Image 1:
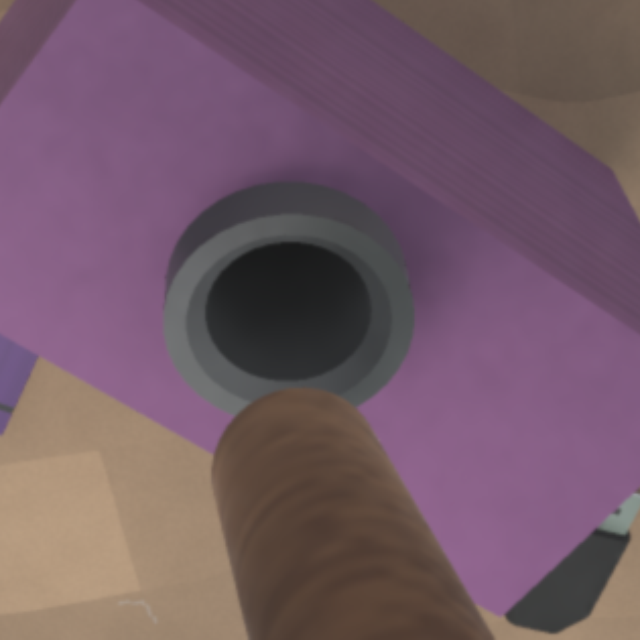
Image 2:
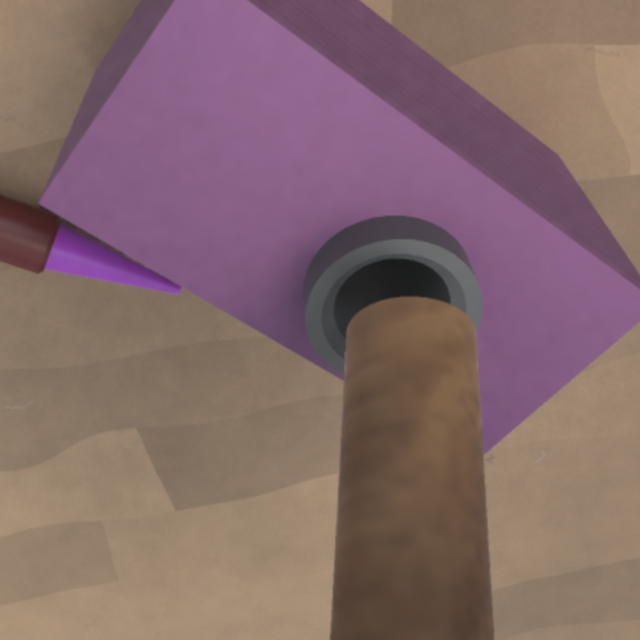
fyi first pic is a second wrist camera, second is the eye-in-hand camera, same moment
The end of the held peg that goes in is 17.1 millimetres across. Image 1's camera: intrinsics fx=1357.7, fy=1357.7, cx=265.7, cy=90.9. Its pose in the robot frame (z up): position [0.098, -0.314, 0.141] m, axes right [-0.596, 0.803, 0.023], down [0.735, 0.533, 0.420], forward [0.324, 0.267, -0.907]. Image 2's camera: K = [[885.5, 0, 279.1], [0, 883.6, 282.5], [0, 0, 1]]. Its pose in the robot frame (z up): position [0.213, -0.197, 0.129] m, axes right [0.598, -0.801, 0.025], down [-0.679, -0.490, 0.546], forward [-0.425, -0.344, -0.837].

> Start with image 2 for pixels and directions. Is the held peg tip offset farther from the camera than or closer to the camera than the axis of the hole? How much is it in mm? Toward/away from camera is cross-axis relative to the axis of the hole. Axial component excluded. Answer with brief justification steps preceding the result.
Image 2: tip at (410, 336), hole at (393, 315)
Image 1: tip at (297, 470), hole at (289, 323)
Let g be the gap along the axis, d the offset away from image 2's camera, and s the offset to the right in image 2
s ≈ 1.6 mm
In image 2 it looks 3.2 mm out along the axis: 0.59 g + 0.81 d - 0.01 s = 3.2
In image 1 it looks 14.4 mm out along the axis: 0.57 g - 0.81 d + 0.17 s = 14.4
Solving: g = 15.0 mm, d = -6.9 mm
=> 6.9 mm closer

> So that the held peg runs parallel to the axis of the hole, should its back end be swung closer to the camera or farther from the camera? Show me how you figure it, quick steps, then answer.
Tip at (410, 336)
30 mm back along its center line: (411, 553)
If it were straight, that would be at (453, 506)
The difference has a component of 49.2 px farther from the camera
At about 6.22 px/mm, that's 49.2 / 6.22 = 7.9 mm
Its back end leans asin(7.9 / 30) = 15° that way, so its tip points closer to the camera
=> closer

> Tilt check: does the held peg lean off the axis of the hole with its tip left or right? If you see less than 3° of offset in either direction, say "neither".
right

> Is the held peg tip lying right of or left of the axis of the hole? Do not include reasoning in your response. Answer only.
right
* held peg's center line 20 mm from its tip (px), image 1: (334, 564)
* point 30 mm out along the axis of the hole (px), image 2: (426, 455)
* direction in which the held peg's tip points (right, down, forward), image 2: [0.09, -0.77, 0.63]
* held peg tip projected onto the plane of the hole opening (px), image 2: (395, 276)
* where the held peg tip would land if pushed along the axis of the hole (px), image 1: (291, 378)

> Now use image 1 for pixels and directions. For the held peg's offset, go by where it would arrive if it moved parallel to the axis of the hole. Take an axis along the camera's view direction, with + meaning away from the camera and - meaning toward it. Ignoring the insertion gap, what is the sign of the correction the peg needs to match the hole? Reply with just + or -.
-

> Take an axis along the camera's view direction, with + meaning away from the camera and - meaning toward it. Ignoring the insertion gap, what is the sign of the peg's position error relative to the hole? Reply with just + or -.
+
